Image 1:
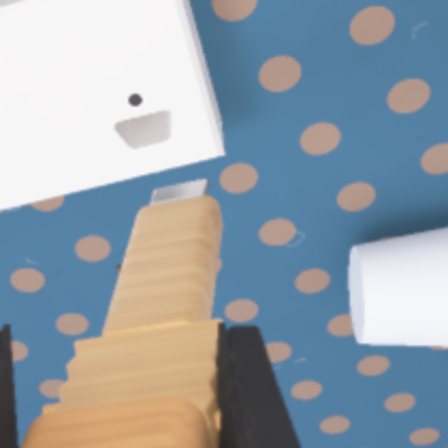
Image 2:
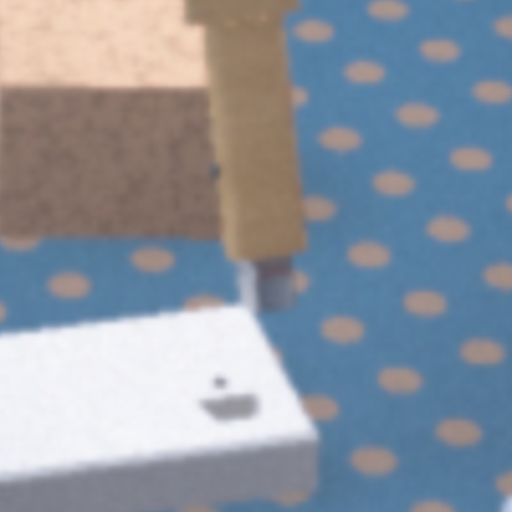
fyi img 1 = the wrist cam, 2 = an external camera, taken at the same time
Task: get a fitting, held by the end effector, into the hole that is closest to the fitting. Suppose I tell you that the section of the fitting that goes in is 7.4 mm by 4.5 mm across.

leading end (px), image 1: (184, 199)
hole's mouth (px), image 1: (146, 131)
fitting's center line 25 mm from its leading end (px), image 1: (165, 286)
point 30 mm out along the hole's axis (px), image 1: (151, 285)
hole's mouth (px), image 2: (232, 407)
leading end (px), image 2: (272, 307)
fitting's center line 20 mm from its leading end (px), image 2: (257, 160)
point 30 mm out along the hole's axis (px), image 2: (242, 218)
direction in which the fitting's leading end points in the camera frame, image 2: [0.12, 0.98, 0.17]
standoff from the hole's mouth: 16 mm
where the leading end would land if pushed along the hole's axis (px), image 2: (266, 404)
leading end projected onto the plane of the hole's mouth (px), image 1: (179, 124)
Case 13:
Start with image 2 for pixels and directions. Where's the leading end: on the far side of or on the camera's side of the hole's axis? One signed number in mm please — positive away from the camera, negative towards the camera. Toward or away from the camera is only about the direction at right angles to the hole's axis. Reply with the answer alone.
1
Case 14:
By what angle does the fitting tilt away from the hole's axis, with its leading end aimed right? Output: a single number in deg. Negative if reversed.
9
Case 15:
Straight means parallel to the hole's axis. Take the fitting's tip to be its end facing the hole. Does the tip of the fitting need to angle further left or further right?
Further left
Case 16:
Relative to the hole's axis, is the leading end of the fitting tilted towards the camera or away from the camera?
towards
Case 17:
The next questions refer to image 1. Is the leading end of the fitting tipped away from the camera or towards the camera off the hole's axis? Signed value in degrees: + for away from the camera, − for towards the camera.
19
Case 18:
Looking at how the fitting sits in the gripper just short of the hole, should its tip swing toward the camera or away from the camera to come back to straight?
Its tip should swing 19° toward the camera.
